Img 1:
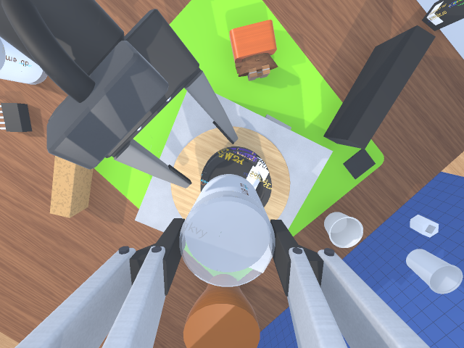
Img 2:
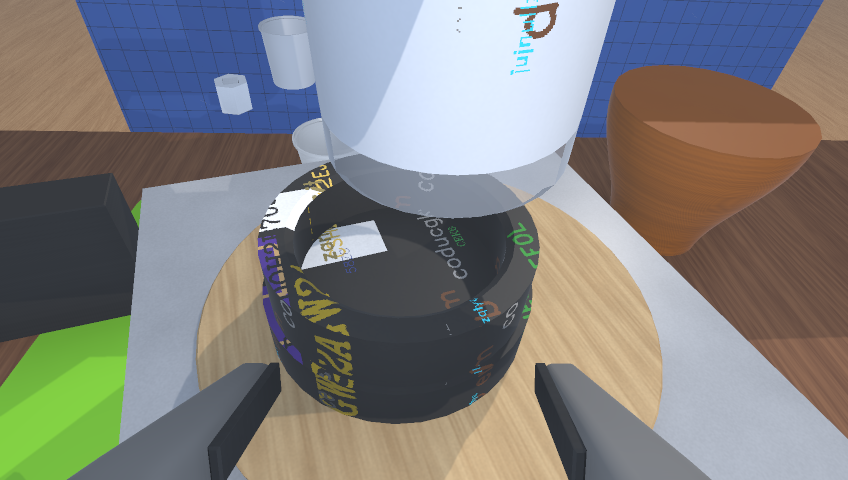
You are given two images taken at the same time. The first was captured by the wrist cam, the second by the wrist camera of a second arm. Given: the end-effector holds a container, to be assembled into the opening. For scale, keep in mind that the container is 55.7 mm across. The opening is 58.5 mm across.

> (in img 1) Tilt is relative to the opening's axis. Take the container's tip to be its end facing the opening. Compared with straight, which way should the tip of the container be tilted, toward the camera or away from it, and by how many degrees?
Toward the camera, 4°

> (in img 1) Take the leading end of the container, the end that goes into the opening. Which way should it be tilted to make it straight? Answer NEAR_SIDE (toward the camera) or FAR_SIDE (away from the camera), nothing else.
NEAR_SIDE

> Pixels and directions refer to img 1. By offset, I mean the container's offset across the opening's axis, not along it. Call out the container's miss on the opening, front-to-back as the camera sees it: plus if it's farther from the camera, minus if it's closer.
+6.4 mm

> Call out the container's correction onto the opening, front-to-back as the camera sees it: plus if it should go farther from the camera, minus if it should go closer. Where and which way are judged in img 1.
-6.4 mm

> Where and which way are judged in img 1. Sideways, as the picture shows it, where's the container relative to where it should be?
Too far left

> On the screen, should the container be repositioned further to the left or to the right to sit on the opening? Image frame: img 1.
It should be repositioned further to the right.
